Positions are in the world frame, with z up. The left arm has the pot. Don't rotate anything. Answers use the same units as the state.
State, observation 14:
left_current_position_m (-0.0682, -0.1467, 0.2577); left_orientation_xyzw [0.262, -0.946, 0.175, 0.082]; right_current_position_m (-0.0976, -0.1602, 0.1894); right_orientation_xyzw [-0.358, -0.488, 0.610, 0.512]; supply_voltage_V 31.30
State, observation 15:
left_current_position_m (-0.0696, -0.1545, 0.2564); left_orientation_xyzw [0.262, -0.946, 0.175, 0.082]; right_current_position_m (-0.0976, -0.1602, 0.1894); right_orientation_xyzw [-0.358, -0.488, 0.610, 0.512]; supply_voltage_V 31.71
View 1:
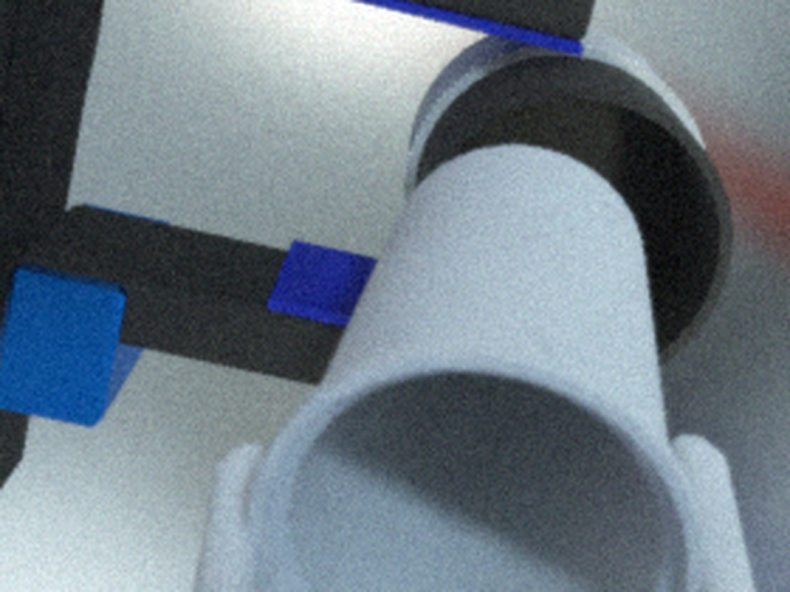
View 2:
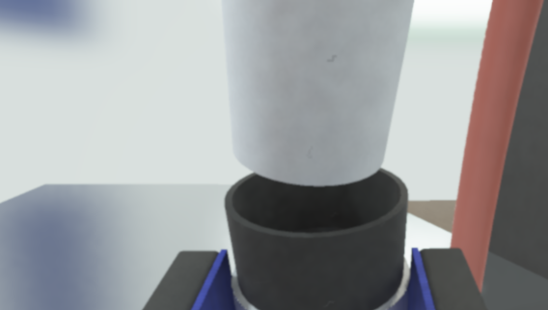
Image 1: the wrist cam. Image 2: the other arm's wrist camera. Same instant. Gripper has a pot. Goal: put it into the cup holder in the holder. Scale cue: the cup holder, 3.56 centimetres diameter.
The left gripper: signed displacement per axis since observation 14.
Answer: (-0.0014, -0.0078, -0.0013)
